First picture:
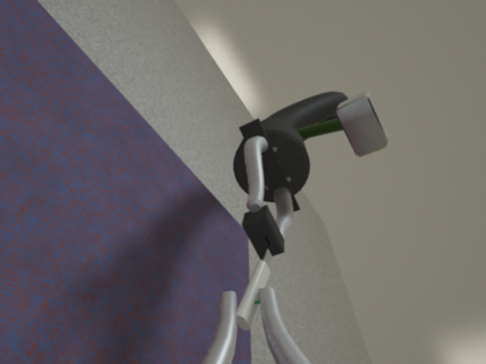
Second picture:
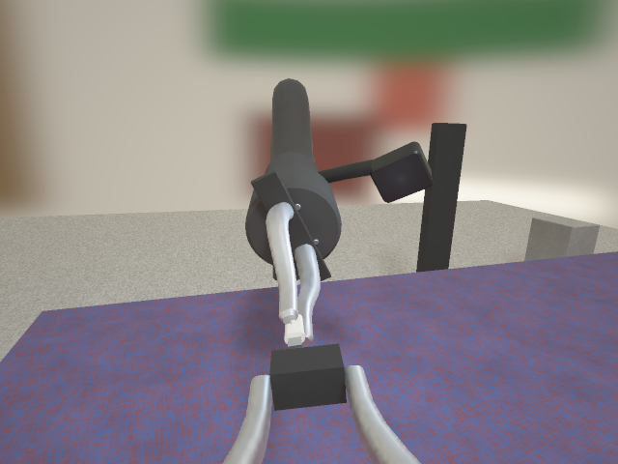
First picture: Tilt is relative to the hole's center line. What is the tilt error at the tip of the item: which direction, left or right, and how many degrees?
Right, 12.9°
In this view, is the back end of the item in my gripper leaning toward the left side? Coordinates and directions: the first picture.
Yes
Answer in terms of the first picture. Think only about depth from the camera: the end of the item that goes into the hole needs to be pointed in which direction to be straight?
Away from the camera
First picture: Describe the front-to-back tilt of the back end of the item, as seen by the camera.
Leaning away from the camera
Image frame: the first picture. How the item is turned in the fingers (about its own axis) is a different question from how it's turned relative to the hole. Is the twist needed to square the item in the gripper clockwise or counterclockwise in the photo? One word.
clockwise
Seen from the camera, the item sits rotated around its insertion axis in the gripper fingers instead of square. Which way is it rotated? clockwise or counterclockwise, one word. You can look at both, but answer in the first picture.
counterclockwise
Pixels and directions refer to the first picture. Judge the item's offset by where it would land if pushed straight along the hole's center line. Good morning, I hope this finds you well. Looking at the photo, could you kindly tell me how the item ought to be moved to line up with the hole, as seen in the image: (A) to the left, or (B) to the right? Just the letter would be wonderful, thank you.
A
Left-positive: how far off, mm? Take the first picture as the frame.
-1.4 mm
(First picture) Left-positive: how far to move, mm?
1.4 mm
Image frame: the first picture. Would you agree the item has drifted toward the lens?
No
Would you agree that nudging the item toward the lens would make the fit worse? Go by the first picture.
No
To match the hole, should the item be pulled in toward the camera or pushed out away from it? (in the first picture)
Pulled in
